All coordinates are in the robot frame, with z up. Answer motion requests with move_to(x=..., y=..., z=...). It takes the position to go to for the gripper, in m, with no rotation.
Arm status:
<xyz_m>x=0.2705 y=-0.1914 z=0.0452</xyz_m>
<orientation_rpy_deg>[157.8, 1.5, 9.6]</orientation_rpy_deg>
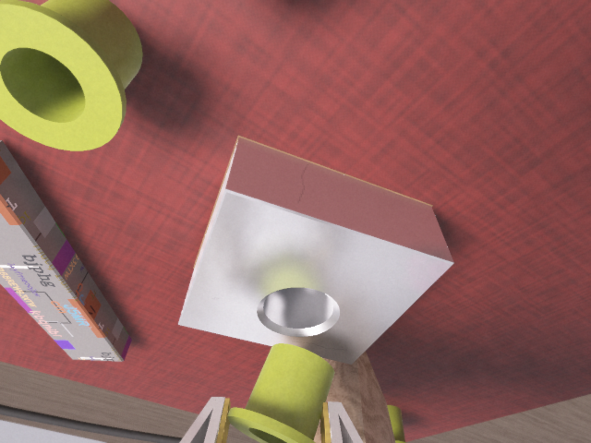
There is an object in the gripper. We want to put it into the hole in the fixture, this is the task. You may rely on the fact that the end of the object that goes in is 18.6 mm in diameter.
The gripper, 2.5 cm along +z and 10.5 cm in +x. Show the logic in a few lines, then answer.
Now at x=0.2705 y=-0.1914 z=0.0452
Move by x=0.1050 y=0.0000 z=0.0250
x: 0.2705 + 0.1050 = 0.3755
y: -0.1914 + 0.0000 = -0.1914
z: 0.0452 + 0.0250 = 0.0702
So: move_to(x=0.3755, y=-0.1914, z=0.0702)
